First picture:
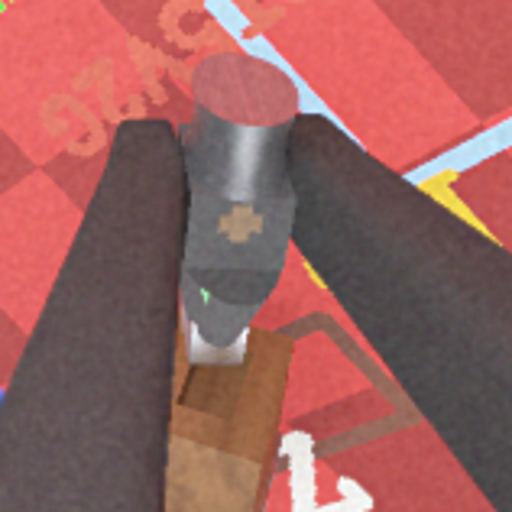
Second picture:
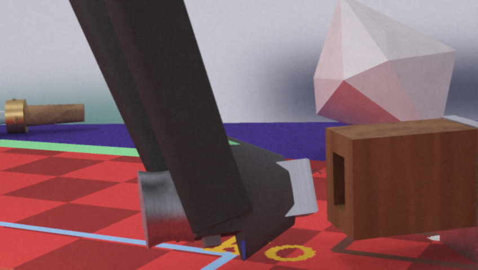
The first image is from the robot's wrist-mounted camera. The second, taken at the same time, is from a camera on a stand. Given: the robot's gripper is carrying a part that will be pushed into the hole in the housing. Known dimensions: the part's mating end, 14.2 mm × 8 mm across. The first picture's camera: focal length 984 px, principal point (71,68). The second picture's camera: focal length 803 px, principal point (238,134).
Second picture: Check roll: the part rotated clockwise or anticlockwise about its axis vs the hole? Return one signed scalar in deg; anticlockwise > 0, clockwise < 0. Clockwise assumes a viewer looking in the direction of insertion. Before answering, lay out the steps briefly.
Across its tip, its midline runs from (305,162) to (314,212)
Matched to the hole, that would run from (308,162) to (311,211)
So it's rolled about 22° anticlockwise
=> 22

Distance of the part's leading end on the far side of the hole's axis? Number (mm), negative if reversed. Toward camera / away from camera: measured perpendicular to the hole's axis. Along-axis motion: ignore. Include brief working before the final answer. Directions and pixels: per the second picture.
The second picture: tip at (309,187), hole at (338,182)
The first picture: tip at (208,333), hole at (215,377)
Let g be the gap along the axis, d the offset away from the second picture's camera, and s the offset downward in the second picture
s ≈ 0.6 mm
In the second picture it looks 7.7 mm out along the axis: 0.94 g + 0.33 d = 7.7
In the first picture it looks -1.9 mm across the axis (right is positive): 1.0 d - 0.1 s = -1.9
Solving: g = 8.8 mm, d = -1.8 mm
=> -1.8

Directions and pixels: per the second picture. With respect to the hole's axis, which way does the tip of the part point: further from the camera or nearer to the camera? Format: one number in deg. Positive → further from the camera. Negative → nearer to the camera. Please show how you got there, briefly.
If it were straight, the part would be seen about 73° from end-on
It's seen about 74° from end-on
Its tail end leans 74 - 73 = 1° further from the camera, so its tip points nearer to the camera
=> -1

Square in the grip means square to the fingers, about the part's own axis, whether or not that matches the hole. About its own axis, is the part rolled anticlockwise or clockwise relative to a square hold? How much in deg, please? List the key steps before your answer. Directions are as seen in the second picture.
Across its tip, its midline runs from (305,162) to (314,212)
Square in the fingers, that would run from (305,162) to (314,212)
So it's rolled about 0°
=> 0°

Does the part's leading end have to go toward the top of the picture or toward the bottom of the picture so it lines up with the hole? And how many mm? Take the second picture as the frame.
0.6 mm up

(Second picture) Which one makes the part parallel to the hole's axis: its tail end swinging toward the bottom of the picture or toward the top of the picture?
Up

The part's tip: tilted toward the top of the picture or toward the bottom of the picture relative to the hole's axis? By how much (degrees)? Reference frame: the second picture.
2° up
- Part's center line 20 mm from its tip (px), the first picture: (223,230)
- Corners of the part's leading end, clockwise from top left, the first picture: (179,302), (226,304), (239,366), (188,364)
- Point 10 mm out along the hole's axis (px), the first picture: (221,331)
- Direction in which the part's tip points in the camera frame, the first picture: [-0.04, 0.88, 0.48]
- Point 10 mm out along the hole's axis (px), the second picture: (303,185)
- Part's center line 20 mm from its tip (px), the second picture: (235,197)
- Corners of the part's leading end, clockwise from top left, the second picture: (302,164), (309,159), (318,210), (310,214)
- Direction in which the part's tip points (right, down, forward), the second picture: [0.97, -0.12, 0.20]
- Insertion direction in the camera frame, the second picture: [0.97, -0.08, 0.22]
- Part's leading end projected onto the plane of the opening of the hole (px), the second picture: (341,184)
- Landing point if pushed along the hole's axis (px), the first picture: (203,373)
